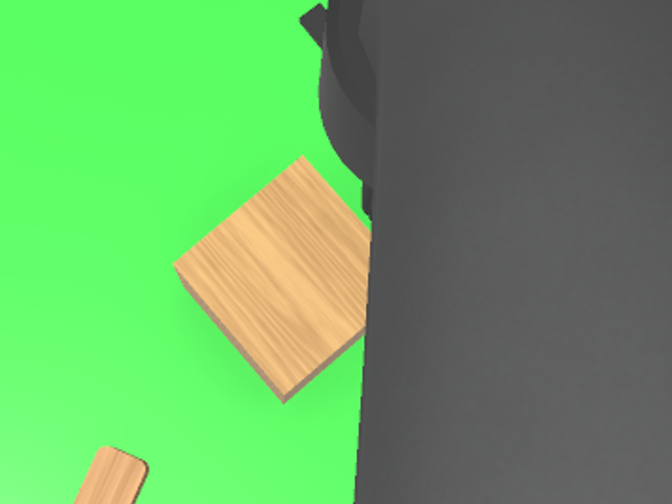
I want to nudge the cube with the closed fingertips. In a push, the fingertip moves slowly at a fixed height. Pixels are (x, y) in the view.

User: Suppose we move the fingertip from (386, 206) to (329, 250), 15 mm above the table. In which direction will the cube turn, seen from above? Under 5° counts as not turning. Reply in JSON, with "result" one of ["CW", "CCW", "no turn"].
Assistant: {"result": "no turn"}
